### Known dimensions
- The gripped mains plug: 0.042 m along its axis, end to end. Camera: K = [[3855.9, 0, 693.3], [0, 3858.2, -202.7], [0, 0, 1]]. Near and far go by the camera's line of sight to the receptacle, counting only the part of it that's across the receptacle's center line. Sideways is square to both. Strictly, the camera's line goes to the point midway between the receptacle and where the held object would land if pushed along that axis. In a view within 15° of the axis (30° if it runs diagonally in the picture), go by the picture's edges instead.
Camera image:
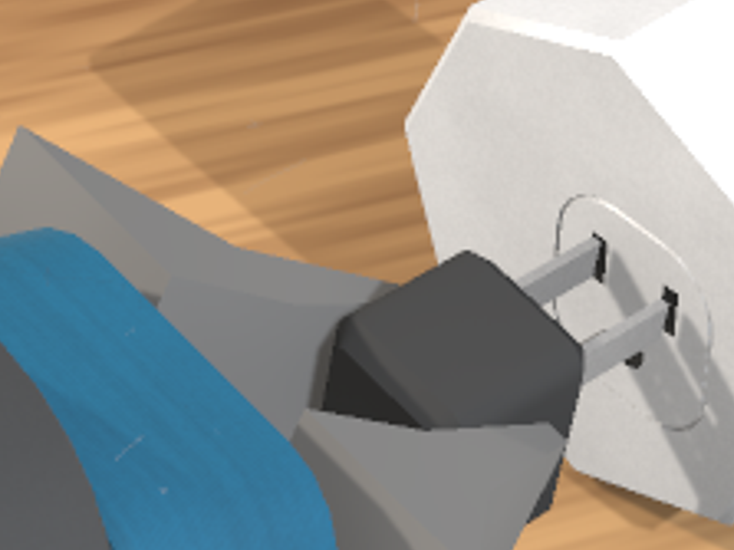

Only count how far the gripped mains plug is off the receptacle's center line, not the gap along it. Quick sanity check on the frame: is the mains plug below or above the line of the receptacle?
Above
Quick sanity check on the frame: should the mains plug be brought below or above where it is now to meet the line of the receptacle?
Below
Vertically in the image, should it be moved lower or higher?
Lower
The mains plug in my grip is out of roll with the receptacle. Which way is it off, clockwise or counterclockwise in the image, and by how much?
Clockwise, by 7°.
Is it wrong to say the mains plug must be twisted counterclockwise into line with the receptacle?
No
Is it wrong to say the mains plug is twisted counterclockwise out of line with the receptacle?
Yes
